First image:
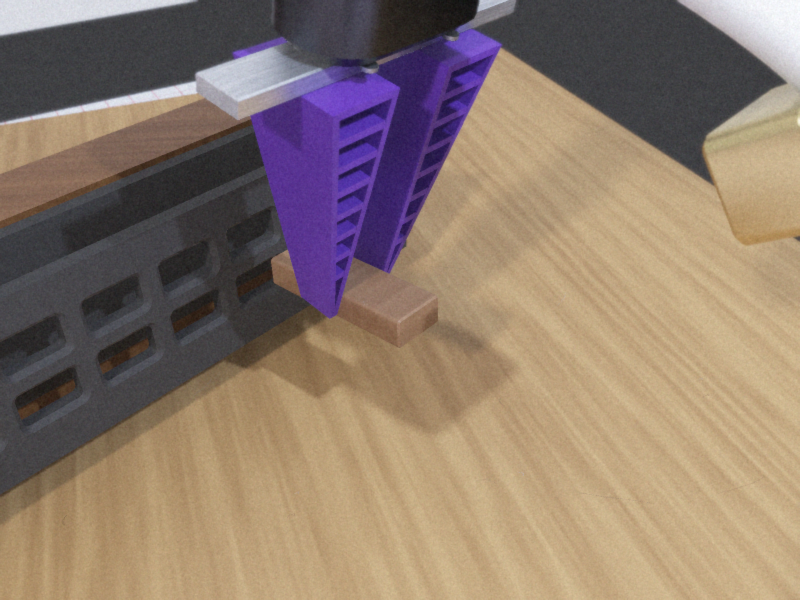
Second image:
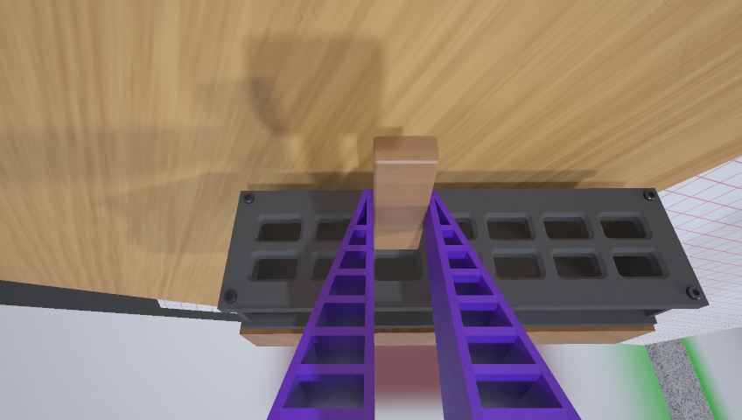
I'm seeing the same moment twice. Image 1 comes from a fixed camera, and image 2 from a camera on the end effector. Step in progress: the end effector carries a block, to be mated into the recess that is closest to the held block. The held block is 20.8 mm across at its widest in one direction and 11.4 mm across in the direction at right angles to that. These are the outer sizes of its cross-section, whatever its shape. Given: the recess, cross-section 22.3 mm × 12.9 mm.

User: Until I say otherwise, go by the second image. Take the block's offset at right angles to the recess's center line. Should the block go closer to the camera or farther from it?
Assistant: Closer

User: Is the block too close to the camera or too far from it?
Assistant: Too far

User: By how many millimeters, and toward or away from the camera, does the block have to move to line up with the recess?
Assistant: 4.8 mm toward the camera.

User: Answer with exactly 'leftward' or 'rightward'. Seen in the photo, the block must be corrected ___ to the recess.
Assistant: rightward

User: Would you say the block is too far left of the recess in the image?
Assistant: Yes
